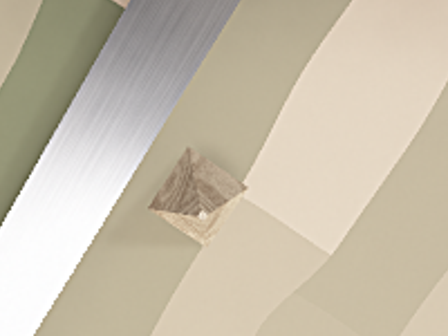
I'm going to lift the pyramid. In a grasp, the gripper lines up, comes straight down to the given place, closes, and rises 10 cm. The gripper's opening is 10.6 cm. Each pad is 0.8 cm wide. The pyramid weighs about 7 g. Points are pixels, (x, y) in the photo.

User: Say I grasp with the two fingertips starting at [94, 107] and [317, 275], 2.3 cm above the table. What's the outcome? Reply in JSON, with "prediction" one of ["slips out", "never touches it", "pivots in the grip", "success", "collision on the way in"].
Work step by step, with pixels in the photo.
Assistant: Way in: clear.
The fingers overlap it by 1.0 cm from their tips.
Width at the pads: 1.1 cm
Once gripped, the pads press on it about 20° from head-on.
Weight: about 7 g
Center of mass: [199, 202], 0.4 cm horizontally from the middle of where it's gripped
The pads can hold that.
Answer: {"prediction": "success"}
